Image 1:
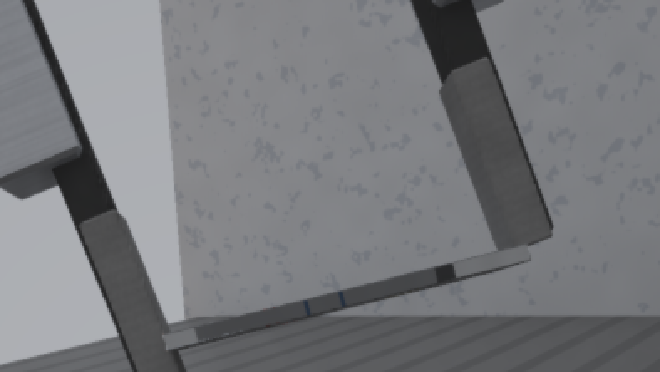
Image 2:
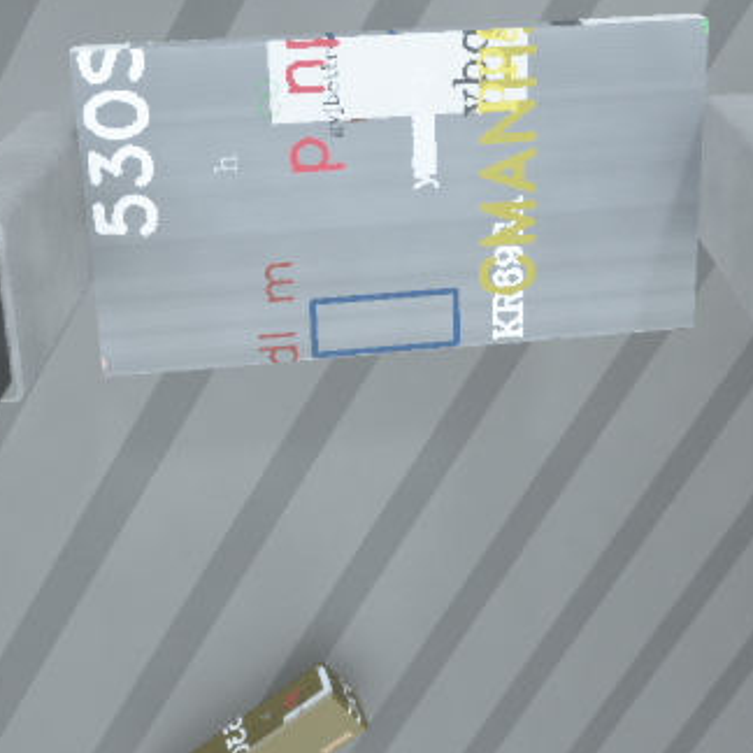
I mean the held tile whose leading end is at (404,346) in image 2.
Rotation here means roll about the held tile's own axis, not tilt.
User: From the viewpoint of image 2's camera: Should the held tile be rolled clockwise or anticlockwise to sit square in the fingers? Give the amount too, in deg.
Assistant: Clockwise, 8°
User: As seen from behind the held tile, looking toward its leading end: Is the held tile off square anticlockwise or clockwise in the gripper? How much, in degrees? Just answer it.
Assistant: Anticlockwise, 8°
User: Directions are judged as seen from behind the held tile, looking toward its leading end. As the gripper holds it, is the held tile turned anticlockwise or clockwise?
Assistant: Anticlockwise
